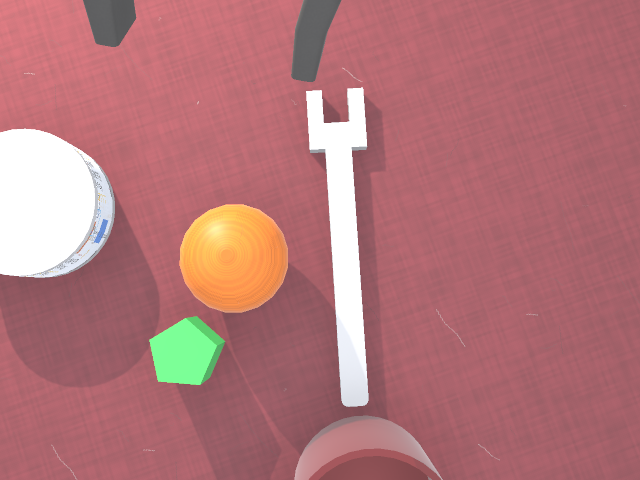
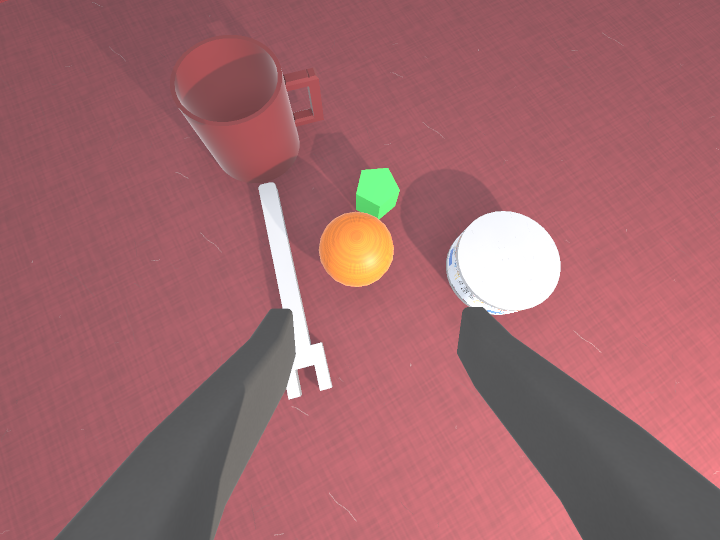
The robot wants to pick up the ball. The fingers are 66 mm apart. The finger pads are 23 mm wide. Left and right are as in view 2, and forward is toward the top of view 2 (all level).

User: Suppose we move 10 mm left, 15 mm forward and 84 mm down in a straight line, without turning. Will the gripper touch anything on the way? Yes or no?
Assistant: No
